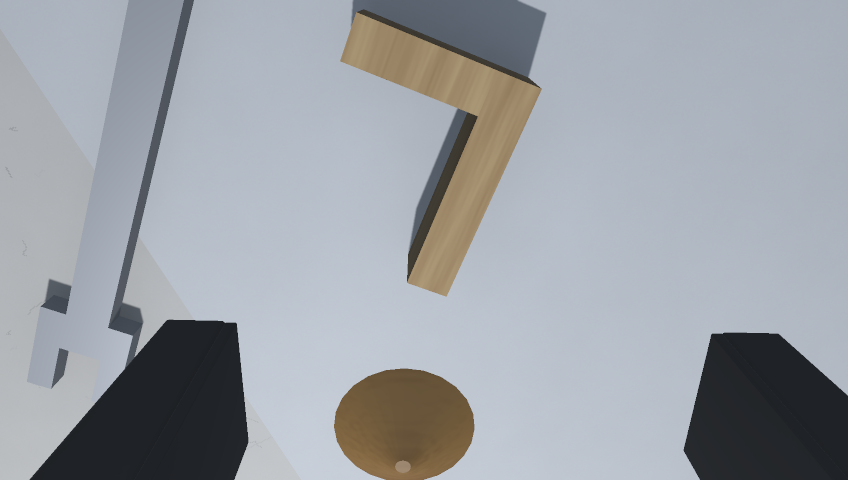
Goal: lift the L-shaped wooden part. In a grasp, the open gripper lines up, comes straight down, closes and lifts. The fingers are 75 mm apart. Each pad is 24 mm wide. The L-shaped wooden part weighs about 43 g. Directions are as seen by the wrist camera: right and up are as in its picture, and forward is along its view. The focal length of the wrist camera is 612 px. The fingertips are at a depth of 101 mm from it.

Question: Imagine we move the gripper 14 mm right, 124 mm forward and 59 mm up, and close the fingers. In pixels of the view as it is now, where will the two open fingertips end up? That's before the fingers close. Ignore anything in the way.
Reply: (381, 145) and (584, 150)

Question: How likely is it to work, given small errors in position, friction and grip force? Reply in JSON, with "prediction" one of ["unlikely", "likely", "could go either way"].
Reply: {"prediction": "could go either way"}

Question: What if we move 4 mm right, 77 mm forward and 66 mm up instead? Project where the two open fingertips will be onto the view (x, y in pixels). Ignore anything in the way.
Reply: (335, 93) and (592, 100)

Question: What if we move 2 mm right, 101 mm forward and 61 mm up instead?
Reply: (339, 126) and (565, 132)

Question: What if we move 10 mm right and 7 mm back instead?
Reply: (294, 394) and (777, 404)
